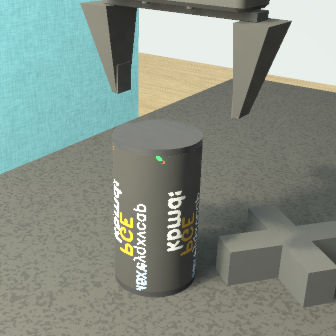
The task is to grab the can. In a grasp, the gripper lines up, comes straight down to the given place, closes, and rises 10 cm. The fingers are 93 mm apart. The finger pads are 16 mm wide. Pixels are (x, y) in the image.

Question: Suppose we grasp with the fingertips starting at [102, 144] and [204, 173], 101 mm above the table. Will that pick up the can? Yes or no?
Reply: Yes
